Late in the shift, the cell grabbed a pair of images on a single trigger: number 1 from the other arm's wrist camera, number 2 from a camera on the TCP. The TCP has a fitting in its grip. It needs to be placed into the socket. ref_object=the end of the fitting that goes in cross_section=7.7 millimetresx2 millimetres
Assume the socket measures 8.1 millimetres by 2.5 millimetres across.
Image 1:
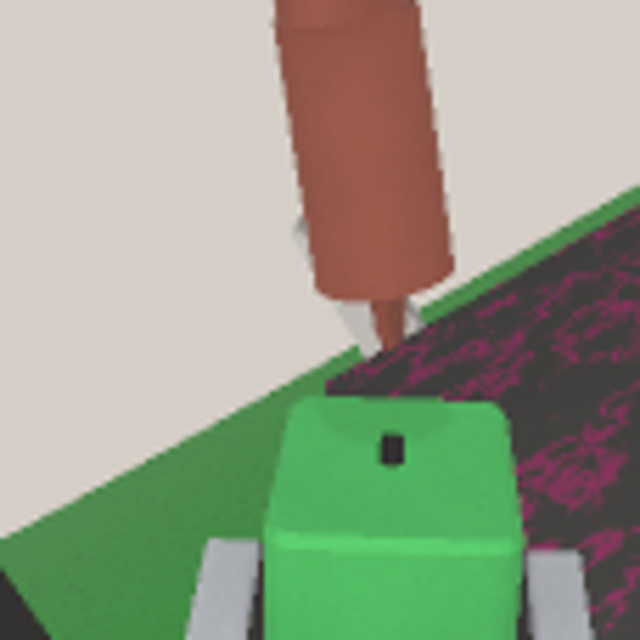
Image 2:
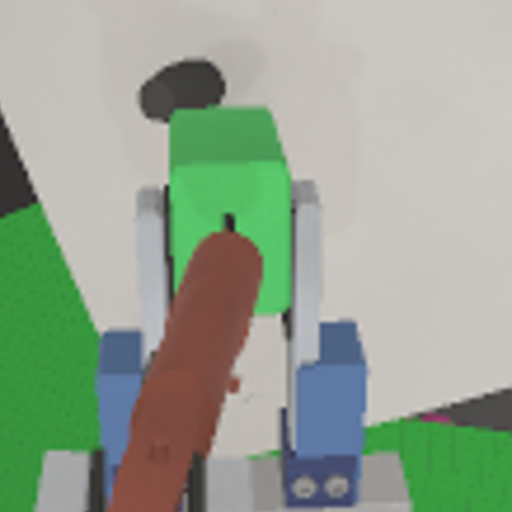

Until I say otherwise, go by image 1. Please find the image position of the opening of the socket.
[391, 449]
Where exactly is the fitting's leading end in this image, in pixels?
[394, 339]
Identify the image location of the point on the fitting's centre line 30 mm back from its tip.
[350, 45]
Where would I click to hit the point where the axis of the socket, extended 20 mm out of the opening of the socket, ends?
[397, 266]
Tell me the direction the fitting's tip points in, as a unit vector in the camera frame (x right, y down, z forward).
[0.14, 0.96, 0.26]
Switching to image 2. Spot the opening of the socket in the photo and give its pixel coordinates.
[228, 231]
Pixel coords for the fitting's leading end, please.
[231, 253]
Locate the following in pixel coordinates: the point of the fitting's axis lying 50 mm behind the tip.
[190, 375]
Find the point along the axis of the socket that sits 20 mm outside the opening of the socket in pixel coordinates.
[233, 269]
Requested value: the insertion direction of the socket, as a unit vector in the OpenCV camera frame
[0.02, -0.29, 0.96]
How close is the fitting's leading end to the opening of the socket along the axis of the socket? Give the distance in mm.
12.2 mm
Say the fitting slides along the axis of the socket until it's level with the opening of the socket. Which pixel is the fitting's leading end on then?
[228, 230]
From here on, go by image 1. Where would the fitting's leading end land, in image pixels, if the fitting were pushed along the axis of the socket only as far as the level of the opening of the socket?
[391, 449]
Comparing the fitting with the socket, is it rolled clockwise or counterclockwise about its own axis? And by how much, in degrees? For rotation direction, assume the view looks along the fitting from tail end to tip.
Unclear from this view: somewhere between 33° clockwise and 1° clockwise. A closer look or another angle would help.
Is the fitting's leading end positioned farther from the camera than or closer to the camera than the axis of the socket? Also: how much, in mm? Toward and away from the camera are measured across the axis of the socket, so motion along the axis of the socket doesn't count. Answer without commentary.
farther, 0.1 mm
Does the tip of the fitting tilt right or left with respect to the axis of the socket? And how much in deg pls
right, 10°
